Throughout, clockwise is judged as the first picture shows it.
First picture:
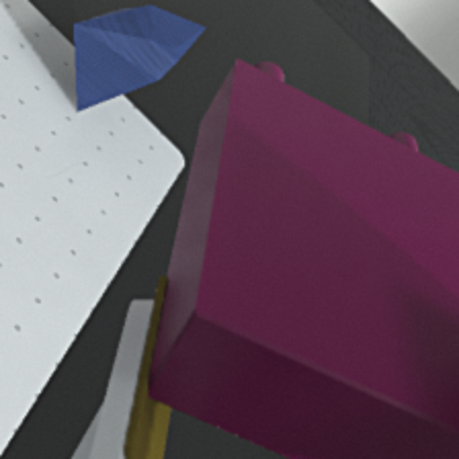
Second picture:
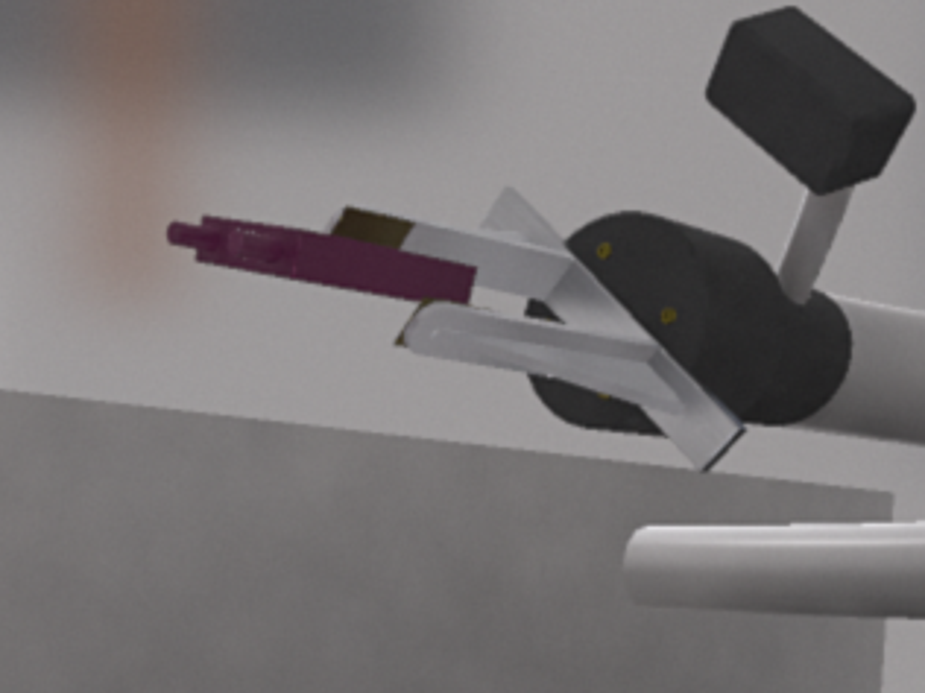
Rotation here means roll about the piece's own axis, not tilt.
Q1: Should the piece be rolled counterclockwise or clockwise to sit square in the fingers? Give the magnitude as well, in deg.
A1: 29.3 deg counterclockwise

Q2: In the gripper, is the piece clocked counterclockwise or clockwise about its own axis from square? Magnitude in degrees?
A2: 29.3 deg clockwise
